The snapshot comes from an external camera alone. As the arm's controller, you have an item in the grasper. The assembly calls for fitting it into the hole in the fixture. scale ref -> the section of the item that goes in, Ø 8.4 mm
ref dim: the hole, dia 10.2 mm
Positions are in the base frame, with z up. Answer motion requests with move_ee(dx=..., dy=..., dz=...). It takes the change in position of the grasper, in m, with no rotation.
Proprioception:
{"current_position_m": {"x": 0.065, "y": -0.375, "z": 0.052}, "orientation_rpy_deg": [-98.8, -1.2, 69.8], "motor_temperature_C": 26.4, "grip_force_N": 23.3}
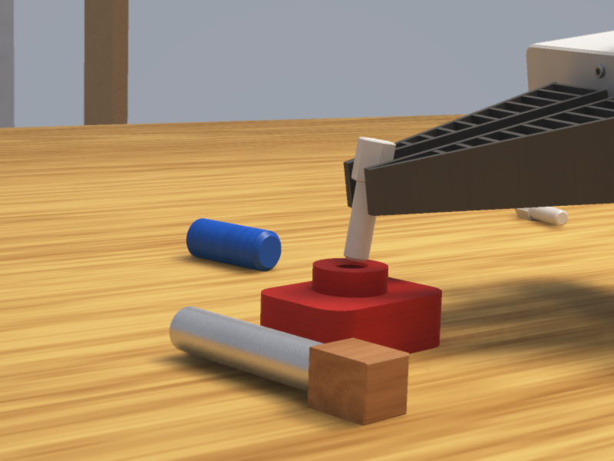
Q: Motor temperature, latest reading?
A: 26.4 C
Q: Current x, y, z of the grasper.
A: {"x": 0.065, "y": -0.375, "z": 0.052}
